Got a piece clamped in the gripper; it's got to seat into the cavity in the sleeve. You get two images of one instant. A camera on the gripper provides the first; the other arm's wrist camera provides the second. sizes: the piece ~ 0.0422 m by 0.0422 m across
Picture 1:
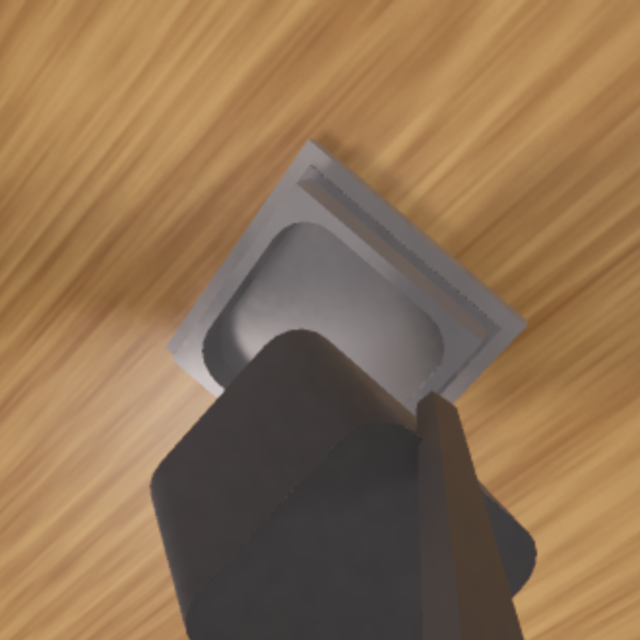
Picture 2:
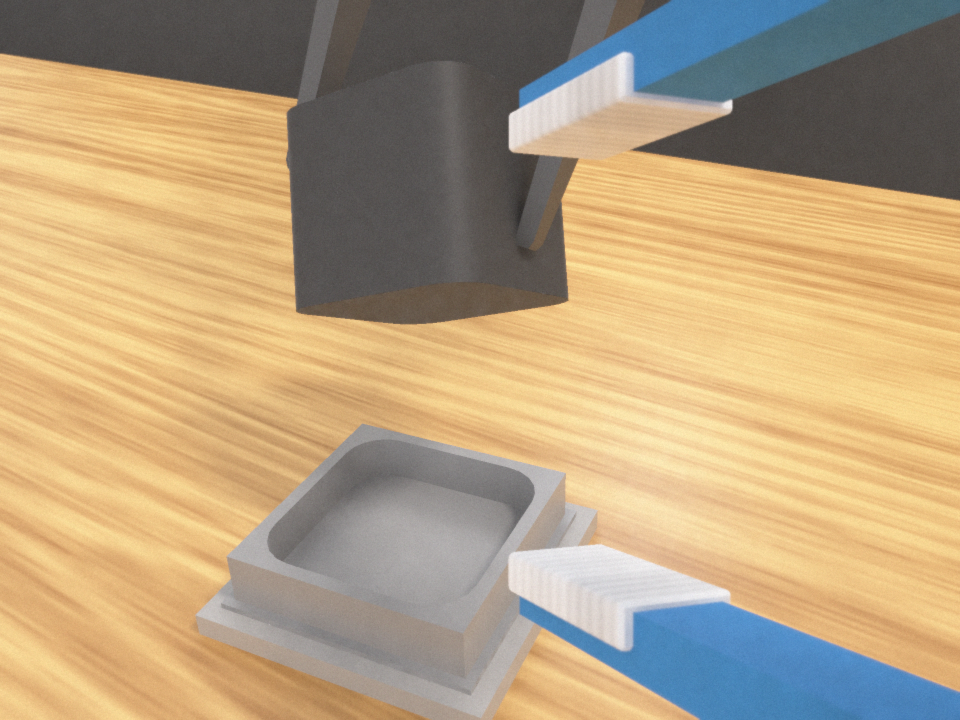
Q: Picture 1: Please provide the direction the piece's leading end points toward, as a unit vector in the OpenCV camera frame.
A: [-0.29, -0.43, 0.85]
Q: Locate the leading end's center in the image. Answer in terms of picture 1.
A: (298, 469)
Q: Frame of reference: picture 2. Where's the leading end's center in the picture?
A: (435, 306)
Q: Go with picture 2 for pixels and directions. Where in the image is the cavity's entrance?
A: (404, 512)
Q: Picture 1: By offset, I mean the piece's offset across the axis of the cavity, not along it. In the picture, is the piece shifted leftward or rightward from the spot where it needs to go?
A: It's shifted rightward.
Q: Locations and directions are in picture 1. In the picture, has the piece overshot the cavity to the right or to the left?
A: It has overshot to the right.
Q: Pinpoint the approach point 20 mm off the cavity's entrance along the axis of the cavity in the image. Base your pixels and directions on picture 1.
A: (289, 377)
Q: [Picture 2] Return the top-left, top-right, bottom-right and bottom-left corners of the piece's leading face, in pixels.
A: (278, 311), (462, 278), (582, 301), (415, 326)
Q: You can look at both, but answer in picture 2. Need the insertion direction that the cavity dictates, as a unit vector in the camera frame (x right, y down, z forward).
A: [0.03, 0.87, 0.49]
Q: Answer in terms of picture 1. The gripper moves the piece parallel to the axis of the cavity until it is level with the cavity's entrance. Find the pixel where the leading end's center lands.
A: (355, 398)
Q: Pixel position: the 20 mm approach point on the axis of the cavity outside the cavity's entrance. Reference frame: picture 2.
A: (398, 431)
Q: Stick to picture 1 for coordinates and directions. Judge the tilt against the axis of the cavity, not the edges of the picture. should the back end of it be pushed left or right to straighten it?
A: left
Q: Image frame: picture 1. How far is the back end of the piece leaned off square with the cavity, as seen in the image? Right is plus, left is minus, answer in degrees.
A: 34°
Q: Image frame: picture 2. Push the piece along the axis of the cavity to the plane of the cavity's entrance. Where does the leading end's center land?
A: (445, 480)
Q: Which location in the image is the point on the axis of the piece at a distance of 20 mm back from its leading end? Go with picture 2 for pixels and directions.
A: (429, 205)
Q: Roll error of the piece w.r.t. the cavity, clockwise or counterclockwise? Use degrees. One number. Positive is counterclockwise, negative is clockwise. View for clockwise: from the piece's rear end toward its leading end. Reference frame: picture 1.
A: -7
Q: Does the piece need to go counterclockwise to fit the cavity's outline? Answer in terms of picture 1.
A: Yes
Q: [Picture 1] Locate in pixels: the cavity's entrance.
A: (317, 351)
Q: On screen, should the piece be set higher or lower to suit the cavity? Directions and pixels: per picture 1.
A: higher
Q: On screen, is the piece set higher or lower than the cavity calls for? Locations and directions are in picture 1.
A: lower
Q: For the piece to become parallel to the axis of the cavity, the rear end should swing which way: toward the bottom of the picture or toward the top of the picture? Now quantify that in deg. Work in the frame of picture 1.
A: 5° up
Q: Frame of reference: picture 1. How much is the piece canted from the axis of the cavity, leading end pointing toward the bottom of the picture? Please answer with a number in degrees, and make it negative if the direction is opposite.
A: -5
